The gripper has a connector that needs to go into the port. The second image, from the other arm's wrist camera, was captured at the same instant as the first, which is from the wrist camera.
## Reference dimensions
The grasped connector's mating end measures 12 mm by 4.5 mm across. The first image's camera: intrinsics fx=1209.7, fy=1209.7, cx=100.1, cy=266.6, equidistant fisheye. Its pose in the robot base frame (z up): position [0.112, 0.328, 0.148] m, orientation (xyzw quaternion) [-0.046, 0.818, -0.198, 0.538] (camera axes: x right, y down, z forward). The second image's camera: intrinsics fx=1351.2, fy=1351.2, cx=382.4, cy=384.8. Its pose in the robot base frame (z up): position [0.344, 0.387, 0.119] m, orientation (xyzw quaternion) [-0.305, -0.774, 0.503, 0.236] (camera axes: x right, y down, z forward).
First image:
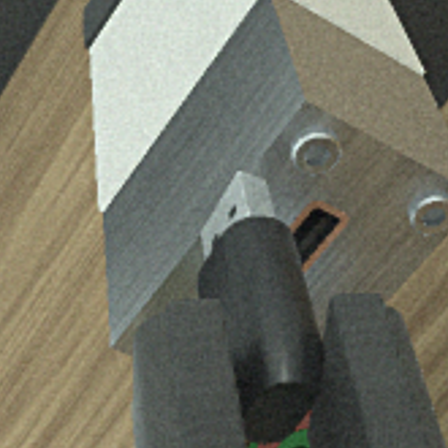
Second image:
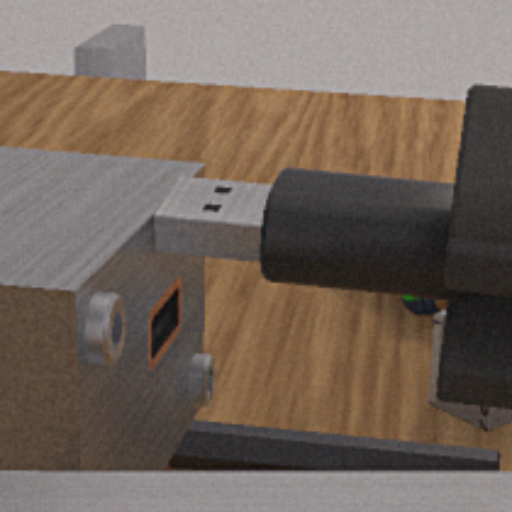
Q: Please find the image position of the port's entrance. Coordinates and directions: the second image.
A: (165, 321)

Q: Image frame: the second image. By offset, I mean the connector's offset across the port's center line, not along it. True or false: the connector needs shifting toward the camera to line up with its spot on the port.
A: False

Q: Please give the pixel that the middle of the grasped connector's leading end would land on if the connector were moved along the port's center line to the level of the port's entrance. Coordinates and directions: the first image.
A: (232, 205)

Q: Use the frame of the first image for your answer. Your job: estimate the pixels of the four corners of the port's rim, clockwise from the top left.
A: (315, 205), (342, 219), (292, 277), (265, 265)

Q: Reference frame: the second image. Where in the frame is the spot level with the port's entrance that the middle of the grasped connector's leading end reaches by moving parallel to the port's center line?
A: (165, 212)

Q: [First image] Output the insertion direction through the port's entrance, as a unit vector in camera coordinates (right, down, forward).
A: [-0.03, -0.63, 0.77]

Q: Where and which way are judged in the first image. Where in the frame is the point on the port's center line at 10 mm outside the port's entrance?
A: (315, 286)

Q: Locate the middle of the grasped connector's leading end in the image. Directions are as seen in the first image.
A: (232, 206)

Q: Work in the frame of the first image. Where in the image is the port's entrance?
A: (303, 242)

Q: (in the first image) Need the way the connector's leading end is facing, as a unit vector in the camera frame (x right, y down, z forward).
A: [-0.05, -0.64, 0.77]

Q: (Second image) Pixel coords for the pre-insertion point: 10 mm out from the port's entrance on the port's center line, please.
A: (250, 329)

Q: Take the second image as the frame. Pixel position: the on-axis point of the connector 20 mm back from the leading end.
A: (344, 230)

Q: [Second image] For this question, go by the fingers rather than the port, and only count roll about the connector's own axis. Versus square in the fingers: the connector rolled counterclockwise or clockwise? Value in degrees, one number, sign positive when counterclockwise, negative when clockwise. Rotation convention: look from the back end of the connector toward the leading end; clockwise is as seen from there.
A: -24

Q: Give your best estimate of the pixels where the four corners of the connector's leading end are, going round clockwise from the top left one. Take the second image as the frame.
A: (180, 175), (180, 211), (153, 252), (152, 214)

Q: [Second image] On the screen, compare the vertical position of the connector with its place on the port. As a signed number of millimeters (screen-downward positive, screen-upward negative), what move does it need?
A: +12.3 mm

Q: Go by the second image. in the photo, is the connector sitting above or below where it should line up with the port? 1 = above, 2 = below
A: 1

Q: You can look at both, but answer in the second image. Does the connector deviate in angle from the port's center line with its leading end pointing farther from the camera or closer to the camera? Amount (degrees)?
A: 0°

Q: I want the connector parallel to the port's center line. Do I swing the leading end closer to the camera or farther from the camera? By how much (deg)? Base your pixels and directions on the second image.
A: 0°

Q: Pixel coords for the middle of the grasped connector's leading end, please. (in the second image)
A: (167, 212)

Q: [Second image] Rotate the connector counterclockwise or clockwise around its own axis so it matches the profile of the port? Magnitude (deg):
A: 7° clockwise

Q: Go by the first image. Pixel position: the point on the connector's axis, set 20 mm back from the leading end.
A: (253, 300)

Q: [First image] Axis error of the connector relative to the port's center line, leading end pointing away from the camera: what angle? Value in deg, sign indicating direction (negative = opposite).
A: -1

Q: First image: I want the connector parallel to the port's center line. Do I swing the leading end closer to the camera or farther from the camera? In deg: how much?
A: 1° farther

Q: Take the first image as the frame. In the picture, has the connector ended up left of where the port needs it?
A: Yes

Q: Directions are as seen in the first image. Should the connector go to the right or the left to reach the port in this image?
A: The right
